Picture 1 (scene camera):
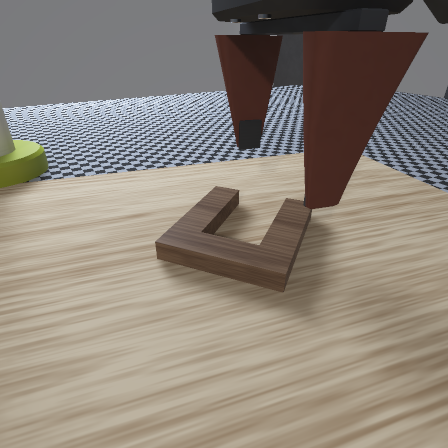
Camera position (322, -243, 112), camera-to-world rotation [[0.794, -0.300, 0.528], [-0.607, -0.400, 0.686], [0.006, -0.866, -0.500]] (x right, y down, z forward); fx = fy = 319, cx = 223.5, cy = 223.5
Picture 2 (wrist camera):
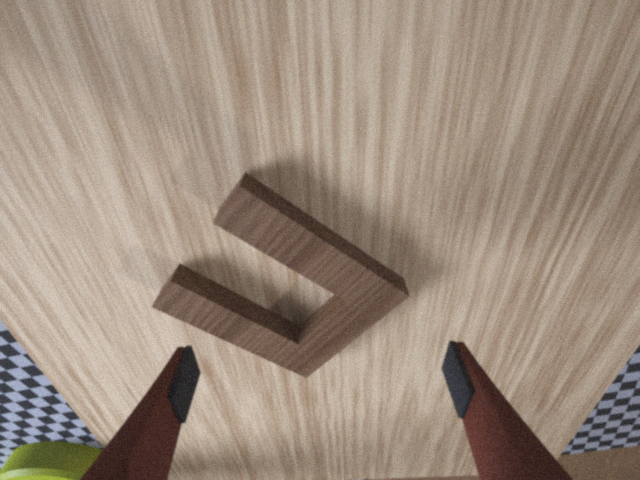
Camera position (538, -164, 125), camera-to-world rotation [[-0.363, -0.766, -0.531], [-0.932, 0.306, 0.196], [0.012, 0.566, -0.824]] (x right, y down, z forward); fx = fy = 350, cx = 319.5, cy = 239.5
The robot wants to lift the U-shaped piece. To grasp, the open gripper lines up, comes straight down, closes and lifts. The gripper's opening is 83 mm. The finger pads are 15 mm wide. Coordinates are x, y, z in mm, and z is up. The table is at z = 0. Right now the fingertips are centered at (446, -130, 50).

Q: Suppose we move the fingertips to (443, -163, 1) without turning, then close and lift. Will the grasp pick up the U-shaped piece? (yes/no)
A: no
